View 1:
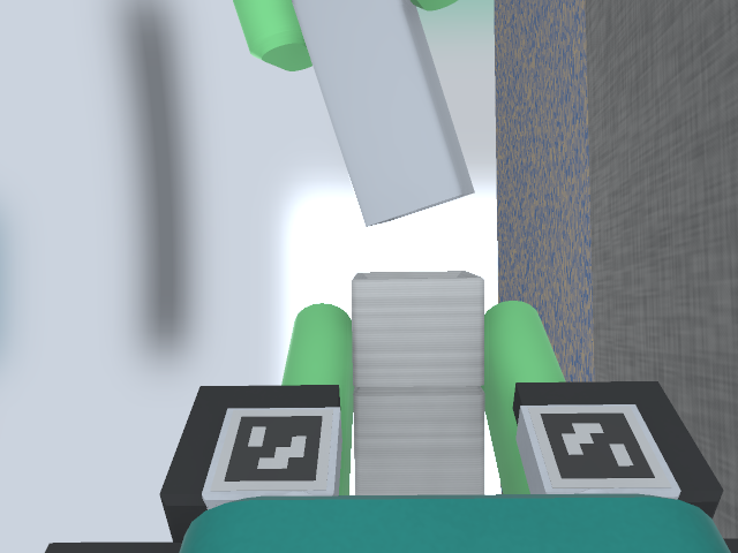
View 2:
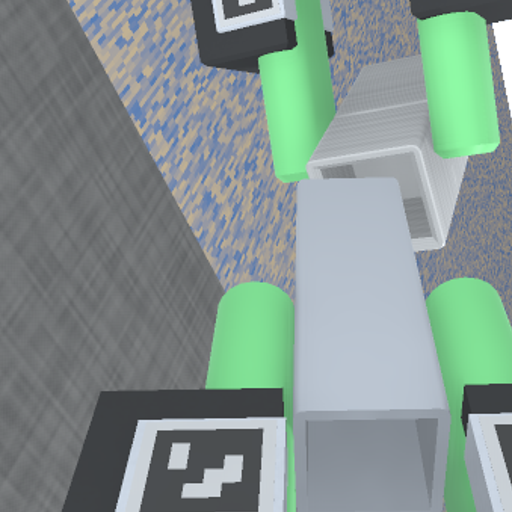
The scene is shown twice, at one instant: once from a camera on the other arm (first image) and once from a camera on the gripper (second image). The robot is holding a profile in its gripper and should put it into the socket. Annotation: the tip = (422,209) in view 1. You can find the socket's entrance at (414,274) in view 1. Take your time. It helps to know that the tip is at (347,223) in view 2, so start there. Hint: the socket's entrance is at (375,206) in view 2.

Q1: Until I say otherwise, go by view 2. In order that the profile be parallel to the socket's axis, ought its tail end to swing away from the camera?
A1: Yes
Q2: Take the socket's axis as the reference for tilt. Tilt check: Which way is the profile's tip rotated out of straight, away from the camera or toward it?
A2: The tip is rotated 10.1° away from the camera.
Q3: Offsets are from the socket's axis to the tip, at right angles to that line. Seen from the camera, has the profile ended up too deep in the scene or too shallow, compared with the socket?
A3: Too shallow
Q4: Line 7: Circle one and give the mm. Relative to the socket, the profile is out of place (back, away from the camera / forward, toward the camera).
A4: Forward, toward the camera, 3 mm
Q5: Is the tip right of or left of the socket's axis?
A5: Left
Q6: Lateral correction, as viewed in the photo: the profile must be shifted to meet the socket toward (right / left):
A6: Right
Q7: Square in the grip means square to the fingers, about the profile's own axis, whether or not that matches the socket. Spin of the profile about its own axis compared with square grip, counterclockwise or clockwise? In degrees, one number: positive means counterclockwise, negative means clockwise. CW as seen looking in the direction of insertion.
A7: 0.0
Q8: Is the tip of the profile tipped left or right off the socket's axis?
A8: Left
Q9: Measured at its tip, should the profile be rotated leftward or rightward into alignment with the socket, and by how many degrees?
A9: Rightward, 14.0°
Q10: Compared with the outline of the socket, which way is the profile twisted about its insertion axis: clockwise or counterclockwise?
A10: It's twisted clockwise.
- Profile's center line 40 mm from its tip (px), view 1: (361,18)
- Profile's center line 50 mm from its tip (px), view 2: (362,382)
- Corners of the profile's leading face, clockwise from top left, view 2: (296,179), (398,177), (395,264), (299,266)
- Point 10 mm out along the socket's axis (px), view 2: (364,231)
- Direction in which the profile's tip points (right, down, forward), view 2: [0.00, -0.53, 0.85]
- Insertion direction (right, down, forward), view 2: [0.28, -0.58, 0.77]
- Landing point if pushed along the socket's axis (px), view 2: (362,189)
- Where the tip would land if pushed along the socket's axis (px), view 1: (423,276)
